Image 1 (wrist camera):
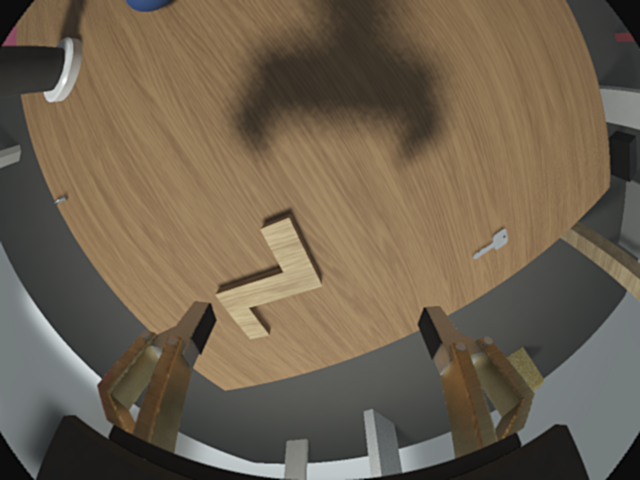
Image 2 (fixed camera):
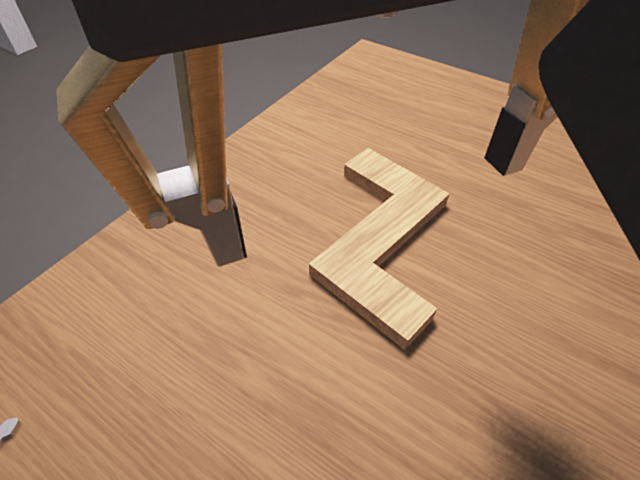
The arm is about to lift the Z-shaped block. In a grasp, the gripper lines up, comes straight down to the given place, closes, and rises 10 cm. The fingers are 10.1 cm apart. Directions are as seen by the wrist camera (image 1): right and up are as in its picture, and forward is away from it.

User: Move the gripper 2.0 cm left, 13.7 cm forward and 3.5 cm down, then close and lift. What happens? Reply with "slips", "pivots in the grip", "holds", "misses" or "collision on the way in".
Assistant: collision on the way in

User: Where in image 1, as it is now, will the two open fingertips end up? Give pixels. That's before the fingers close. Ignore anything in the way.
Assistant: (253, 304) and (346, 307)
